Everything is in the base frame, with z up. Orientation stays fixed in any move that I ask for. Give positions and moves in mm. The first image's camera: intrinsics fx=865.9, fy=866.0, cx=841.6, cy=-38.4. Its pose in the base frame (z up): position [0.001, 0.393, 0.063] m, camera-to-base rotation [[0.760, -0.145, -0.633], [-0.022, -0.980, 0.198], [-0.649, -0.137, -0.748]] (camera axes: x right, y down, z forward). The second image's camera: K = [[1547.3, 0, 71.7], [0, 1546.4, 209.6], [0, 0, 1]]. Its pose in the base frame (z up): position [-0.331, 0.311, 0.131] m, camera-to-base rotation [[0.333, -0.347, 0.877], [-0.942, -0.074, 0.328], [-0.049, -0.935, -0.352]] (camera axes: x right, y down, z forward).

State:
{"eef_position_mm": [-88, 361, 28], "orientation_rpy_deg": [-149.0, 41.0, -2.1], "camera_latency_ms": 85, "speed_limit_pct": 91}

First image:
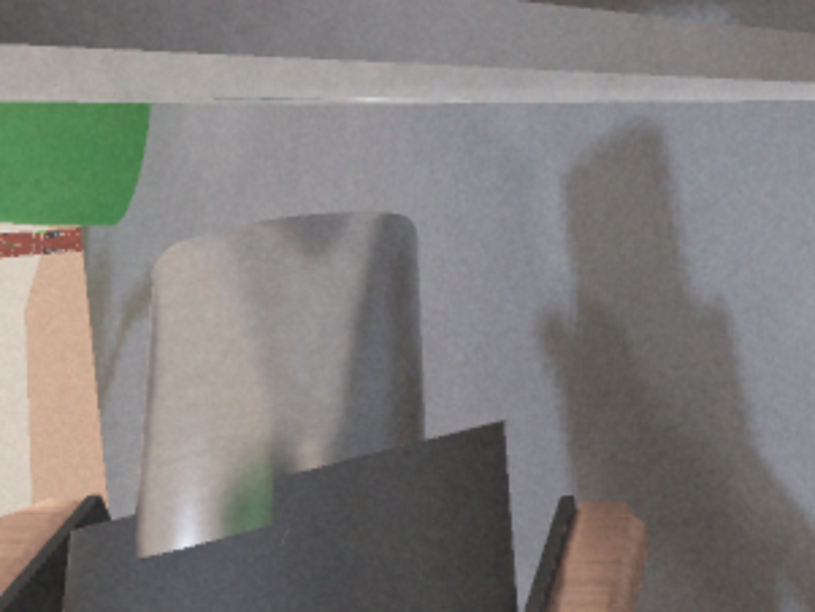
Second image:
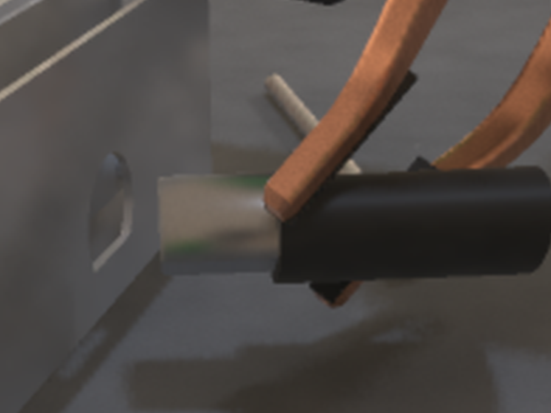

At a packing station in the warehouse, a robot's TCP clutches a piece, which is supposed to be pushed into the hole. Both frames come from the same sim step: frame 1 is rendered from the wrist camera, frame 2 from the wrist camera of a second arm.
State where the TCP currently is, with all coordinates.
[-88, 361, 28]

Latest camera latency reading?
85 ms

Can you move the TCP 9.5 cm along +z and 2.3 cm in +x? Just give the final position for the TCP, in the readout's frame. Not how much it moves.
[-65, 361, 123]
